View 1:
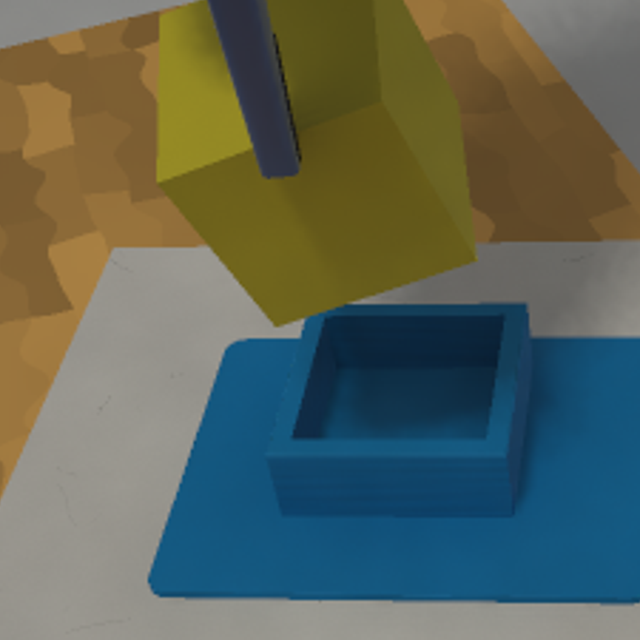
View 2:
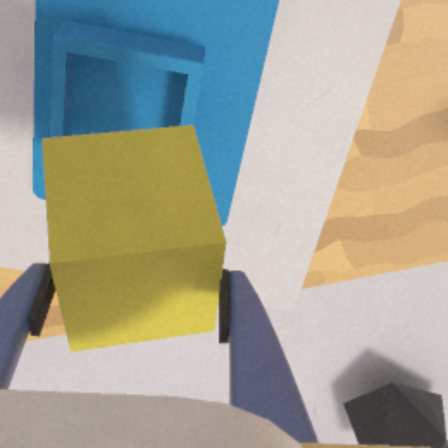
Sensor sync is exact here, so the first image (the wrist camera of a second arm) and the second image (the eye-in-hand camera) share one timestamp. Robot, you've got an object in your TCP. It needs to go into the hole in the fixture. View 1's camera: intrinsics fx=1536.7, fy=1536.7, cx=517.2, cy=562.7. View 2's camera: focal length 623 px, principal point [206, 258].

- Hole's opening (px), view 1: [401, 375]
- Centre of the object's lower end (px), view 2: [122, 184]
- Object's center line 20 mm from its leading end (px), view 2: [131, 235]
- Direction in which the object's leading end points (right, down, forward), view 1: [0.34, 0.44, 0.83]
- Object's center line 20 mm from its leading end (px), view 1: [323, 144]
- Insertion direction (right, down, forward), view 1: [0.08, 0.68, 0.73]
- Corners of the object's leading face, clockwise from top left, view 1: [270, 169], [458, 101], [477, 261], [275, 327]
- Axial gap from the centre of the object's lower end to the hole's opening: 46.5 mm
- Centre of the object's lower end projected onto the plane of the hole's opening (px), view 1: [400, 394]
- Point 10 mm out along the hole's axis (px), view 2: [118, 131]
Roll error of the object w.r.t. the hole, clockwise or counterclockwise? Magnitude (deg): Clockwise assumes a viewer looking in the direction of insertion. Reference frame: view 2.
8° counterclockwise
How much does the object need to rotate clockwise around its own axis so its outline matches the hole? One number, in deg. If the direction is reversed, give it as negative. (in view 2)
8
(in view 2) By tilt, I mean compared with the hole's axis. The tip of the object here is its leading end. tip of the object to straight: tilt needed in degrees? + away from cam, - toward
+12°
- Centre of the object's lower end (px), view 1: [368, 212]
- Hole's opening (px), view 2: [121, 119]
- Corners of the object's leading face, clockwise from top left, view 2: [41, 138], [193, 124], [188, 221], [61, 236]
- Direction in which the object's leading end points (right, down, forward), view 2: [-0.20, -0.78, 0.59]
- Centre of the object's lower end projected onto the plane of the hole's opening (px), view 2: [139, 121]
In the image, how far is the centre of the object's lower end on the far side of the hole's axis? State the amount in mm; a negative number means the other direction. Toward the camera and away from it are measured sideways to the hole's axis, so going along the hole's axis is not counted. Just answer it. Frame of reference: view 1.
-6.4
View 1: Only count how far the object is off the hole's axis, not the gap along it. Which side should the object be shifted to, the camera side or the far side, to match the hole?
The far side, 6.4 mm.
